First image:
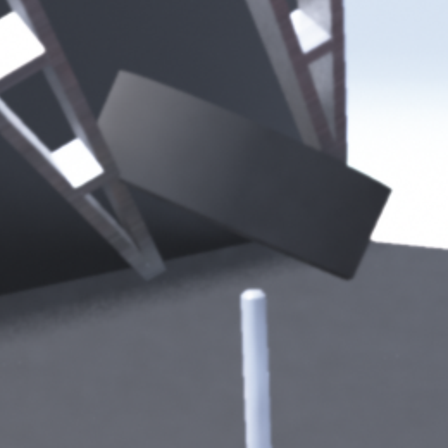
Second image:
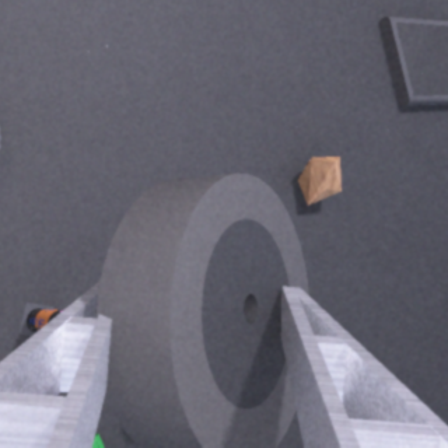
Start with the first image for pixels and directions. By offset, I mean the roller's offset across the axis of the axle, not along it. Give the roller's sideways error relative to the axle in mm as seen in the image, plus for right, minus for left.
-7 mm
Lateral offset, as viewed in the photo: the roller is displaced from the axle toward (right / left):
Left
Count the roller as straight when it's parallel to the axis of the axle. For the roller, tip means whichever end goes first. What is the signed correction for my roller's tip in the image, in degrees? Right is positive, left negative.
27°
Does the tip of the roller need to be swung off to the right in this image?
Yes.
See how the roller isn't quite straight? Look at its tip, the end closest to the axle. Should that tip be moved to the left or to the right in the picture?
Right
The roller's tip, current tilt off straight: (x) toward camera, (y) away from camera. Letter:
x
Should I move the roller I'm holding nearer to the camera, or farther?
I should move it nearer.
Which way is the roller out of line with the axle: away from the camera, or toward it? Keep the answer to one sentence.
It is out of line away from the camera.
